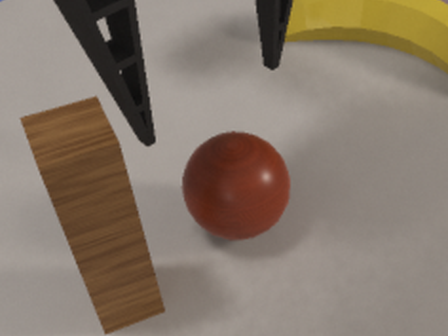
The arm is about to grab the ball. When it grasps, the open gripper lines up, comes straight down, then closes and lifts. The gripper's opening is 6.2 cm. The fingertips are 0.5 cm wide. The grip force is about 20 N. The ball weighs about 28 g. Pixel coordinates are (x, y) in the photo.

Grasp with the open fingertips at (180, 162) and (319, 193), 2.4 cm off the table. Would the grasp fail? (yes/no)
no
